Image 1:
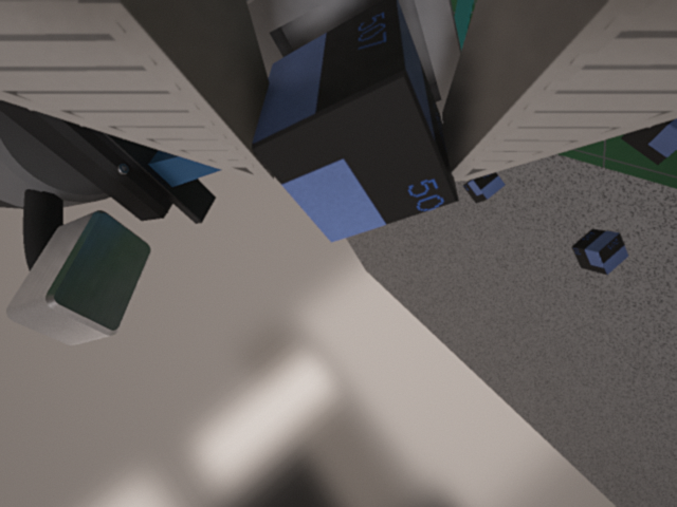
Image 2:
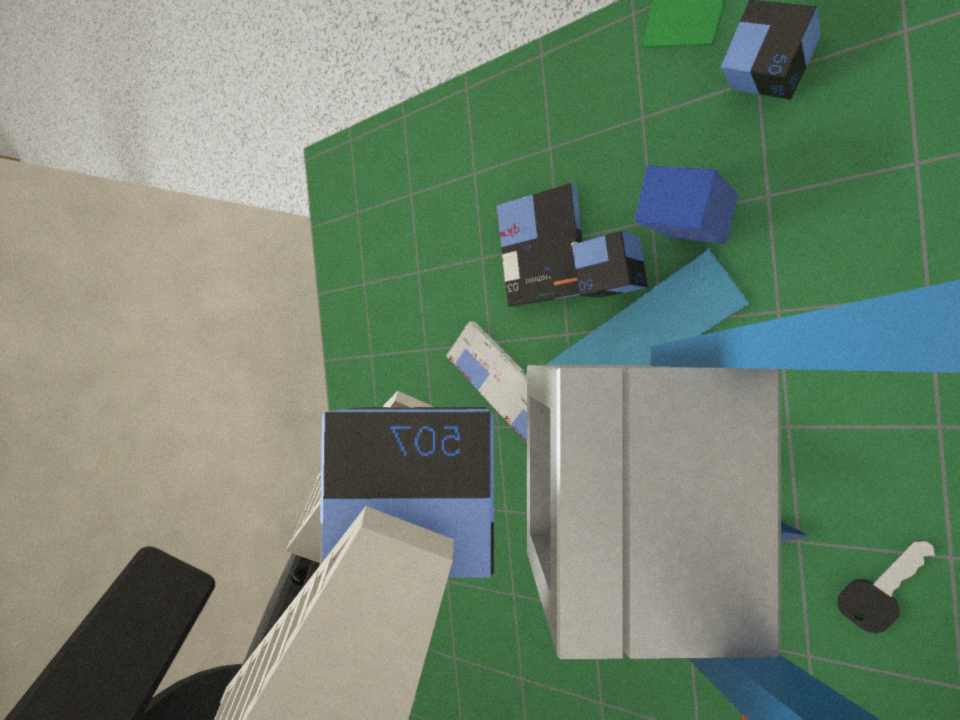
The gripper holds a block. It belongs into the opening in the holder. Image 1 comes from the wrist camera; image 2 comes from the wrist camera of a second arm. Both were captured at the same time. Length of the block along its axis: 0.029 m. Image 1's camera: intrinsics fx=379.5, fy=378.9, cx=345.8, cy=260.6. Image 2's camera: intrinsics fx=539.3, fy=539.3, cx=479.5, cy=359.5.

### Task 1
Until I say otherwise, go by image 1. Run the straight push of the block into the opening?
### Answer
Not yet. Turn the block 3° clockwise, as seen from its rear end. Then slide it straight in.

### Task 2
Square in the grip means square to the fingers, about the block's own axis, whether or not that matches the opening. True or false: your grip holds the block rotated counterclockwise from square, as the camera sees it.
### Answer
True
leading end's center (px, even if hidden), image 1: [360, 89]
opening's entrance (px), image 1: [360, 68]
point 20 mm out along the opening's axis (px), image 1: [360, 116]
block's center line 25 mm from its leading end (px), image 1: [360, 161]
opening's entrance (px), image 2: [538, 480]
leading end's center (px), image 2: [490, 480]
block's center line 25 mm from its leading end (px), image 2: [362, 480]
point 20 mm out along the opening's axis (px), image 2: [436, 481]
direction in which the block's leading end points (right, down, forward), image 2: [1.00, 0.00, 0.02]
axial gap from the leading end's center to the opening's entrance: 9.4 mm
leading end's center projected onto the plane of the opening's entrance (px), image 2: [538, 480]
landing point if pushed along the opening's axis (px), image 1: [361, 69]
